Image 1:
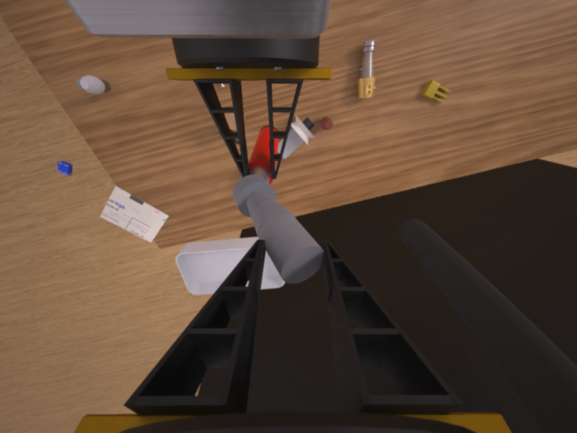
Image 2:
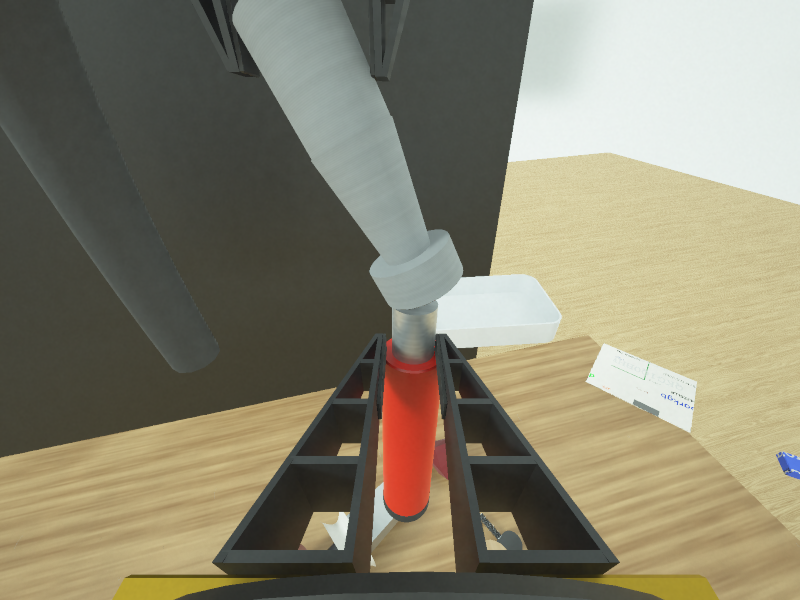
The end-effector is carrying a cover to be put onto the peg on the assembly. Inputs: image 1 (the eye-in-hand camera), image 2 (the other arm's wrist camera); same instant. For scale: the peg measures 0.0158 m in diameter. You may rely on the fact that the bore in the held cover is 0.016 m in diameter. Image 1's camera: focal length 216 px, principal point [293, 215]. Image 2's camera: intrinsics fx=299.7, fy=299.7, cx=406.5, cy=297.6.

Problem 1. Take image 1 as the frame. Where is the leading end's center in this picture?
[251, 192]
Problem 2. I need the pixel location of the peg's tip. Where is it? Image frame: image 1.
[256, 187]
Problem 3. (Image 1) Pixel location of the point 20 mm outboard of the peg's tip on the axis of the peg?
[252, 203]
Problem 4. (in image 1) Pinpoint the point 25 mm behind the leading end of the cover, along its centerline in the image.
[264, 210]
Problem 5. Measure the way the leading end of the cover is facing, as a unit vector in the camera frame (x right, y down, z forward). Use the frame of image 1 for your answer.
[-0.46, -0.53, 0.72]
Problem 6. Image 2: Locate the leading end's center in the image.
[424, 283]
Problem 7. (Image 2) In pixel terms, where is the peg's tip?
[415, 303]
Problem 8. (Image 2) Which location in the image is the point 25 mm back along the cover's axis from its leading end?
[389, 214]
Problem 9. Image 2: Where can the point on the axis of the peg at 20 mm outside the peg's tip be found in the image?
[417, 247]
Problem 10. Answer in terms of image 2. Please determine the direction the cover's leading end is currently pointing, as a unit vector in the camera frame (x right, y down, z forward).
[0.43, 0.78, 0.45]
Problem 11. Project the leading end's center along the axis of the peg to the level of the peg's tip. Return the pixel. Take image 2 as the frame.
[422, 305]
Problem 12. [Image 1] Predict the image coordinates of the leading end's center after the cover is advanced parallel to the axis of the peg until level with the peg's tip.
[253, 186]
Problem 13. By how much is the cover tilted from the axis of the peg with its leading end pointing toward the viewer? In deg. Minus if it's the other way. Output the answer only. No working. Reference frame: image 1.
-11
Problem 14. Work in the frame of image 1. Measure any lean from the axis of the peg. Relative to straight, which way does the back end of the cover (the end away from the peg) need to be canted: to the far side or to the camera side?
Far side
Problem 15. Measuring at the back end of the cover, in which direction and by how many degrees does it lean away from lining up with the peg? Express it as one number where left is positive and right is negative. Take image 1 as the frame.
-25°
